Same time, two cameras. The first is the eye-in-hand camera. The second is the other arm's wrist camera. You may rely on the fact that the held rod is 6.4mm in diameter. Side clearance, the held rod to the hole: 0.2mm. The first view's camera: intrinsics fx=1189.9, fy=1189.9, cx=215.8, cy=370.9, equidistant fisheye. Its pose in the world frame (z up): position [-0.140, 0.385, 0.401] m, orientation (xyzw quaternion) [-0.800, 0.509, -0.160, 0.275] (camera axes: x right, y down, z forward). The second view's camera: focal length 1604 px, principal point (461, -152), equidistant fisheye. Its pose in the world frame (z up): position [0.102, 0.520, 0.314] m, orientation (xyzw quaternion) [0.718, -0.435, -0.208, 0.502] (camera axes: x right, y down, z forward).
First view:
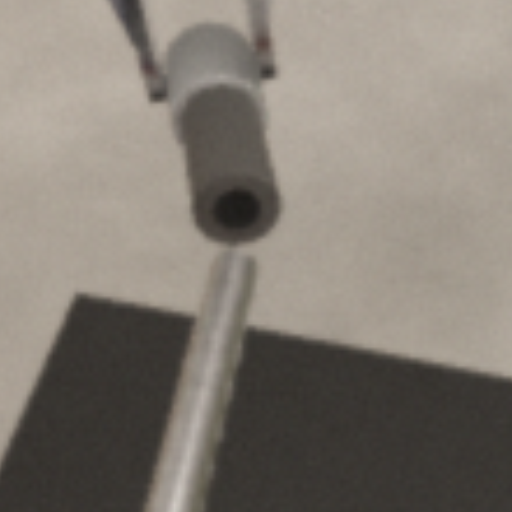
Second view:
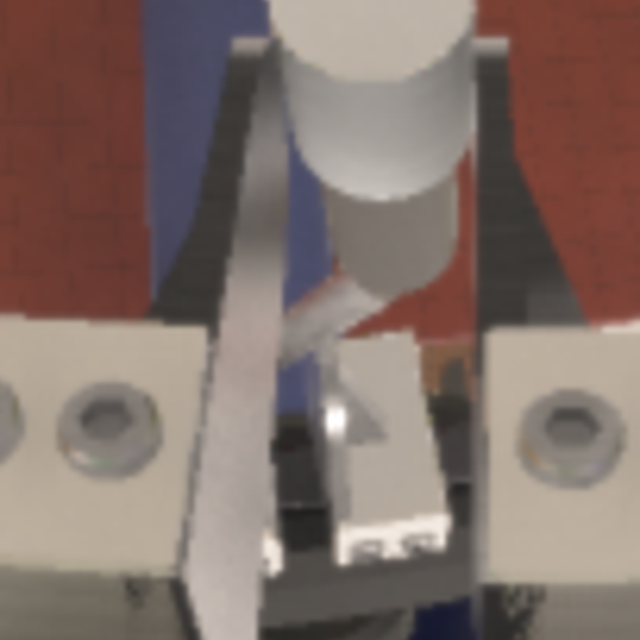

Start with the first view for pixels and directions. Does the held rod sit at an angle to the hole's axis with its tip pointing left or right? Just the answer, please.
right

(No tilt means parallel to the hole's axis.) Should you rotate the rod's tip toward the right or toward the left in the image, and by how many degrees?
Toward the left, 18°

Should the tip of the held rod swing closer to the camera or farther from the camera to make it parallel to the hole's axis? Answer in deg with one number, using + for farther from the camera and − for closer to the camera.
10

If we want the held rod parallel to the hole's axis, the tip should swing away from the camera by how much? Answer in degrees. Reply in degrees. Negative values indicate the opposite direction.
10

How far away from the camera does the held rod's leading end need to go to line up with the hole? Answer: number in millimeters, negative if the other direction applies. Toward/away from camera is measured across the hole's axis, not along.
-0.9

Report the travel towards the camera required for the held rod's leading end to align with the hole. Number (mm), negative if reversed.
0.9
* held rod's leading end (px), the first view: (235, 266)
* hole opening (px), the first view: (237, 209)
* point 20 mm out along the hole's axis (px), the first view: (253, 295)
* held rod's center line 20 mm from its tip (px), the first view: (205, 386)
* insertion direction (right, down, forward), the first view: [-0.09, -0.65, 0.76]
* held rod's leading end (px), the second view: (383, 271)
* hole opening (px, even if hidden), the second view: (393, 236)
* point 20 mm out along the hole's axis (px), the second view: (400, 305)
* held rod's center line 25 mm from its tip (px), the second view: (328, 310)
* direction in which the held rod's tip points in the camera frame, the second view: [0.31, -0.43, -0.85]
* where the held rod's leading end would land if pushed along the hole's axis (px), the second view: (378, 228)
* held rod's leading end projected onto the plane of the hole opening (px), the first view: (226, 217)

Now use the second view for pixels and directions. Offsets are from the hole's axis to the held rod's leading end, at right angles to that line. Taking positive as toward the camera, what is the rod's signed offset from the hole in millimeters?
-1.1 mm

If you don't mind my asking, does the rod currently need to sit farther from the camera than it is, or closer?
closer
